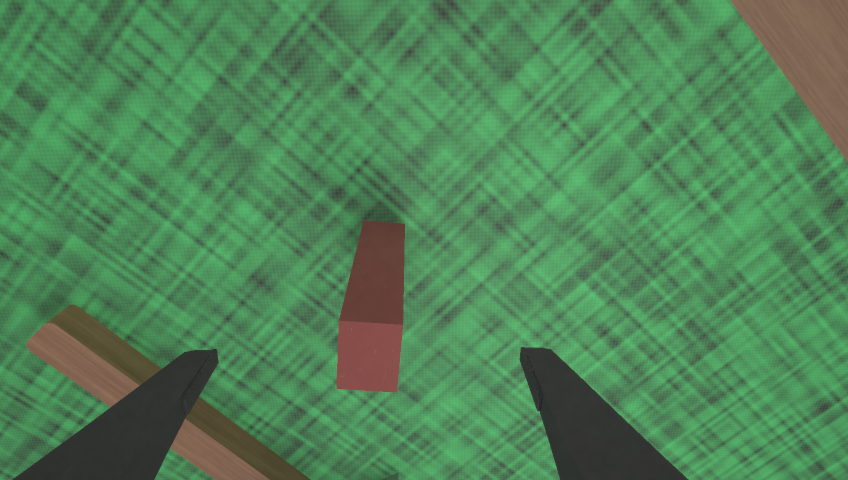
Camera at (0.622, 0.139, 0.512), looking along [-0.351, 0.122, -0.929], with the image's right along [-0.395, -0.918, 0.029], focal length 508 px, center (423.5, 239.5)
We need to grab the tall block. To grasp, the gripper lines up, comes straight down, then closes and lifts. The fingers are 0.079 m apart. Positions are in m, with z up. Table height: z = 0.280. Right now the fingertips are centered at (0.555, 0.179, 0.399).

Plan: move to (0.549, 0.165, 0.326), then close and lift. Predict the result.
A finger catches its edge, and pushes it aside.

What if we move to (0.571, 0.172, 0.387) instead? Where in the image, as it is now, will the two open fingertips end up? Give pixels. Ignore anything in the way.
(227, 275) and (518, 274)

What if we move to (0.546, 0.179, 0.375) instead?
(263, 334) and (516, 333)

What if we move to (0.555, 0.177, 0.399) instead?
(225, 352) and (528, 350)

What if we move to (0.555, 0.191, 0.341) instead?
(243, 275) and (457, 275)

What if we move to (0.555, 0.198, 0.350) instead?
(219, 293) and (441, 292)

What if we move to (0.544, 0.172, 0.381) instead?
(279, 341) and (542, 339)

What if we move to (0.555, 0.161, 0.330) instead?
(321, 234) and (526, 234)
